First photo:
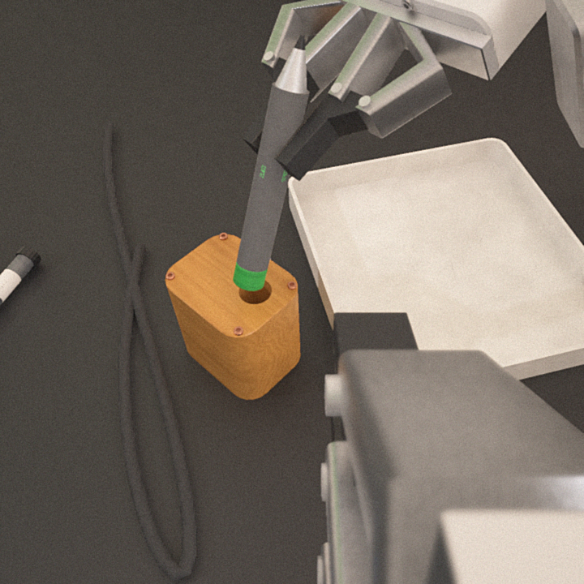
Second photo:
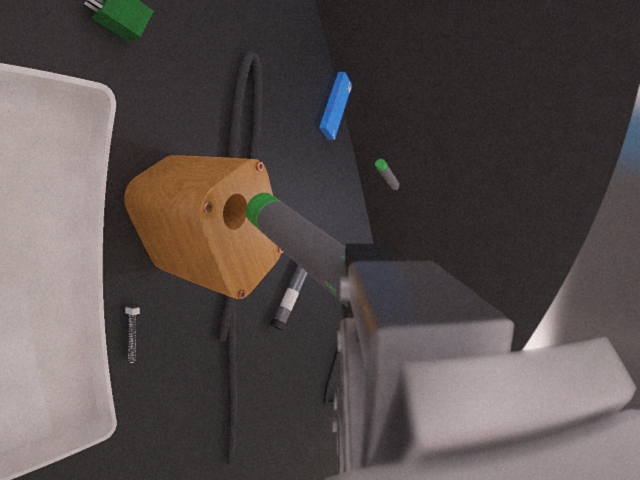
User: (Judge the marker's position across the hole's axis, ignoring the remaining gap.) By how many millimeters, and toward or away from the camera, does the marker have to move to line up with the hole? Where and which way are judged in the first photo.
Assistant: 3.5 mm away from the camera.
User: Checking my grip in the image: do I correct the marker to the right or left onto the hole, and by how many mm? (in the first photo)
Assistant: Right, 2.9 mm
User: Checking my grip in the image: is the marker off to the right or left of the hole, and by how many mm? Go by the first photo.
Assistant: Left, 2.9 mm
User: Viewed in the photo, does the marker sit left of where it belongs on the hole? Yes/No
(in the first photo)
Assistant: Yes
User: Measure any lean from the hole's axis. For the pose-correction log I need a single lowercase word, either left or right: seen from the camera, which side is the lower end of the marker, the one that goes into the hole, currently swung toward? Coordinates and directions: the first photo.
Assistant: left
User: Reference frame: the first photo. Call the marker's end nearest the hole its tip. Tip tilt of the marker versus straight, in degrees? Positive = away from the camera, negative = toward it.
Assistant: -18.1°
